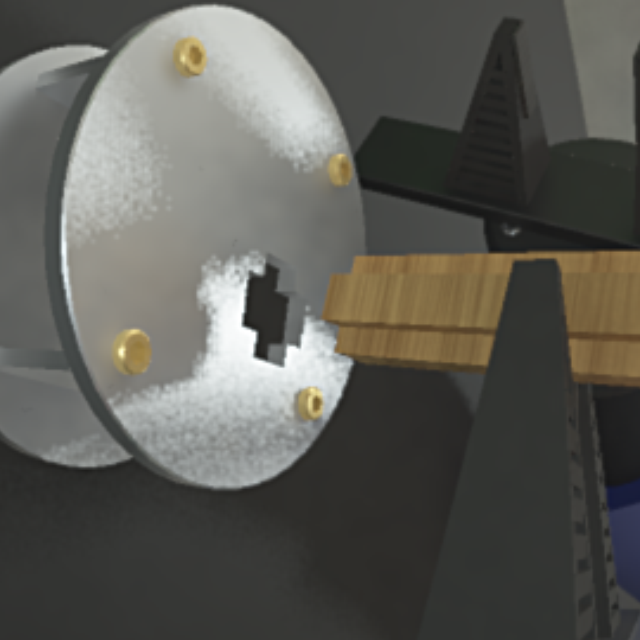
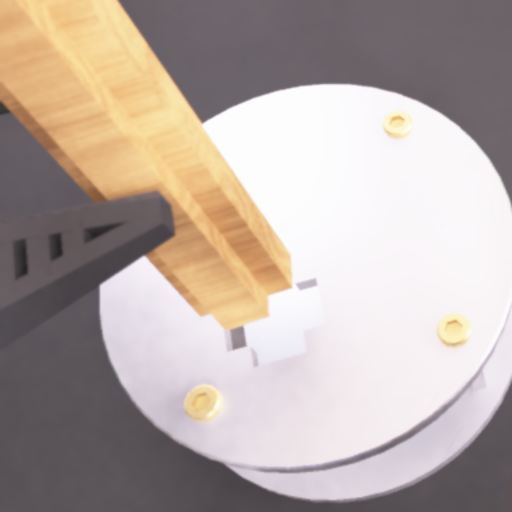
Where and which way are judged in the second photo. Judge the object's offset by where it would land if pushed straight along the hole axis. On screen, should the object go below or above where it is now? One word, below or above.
above

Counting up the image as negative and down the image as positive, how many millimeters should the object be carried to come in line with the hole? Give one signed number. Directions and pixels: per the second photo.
-1 mm

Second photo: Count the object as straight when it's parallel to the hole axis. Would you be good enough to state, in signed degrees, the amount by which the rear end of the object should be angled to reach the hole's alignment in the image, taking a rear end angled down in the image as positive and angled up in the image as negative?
+12°

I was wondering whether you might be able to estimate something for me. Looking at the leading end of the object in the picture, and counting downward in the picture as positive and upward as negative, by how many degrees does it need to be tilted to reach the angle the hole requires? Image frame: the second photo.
-12°

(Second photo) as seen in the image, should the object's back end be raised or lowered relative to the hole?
it should be lowered.

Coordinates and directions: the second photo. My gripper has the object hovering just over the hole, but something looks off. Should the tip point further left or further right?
Further left.

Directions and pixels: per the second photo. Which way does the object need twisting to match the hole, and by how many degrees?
Counterclockwise, 2°

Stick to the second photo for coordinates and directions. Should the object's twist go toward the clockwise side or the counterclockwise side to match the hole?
counterclockwise
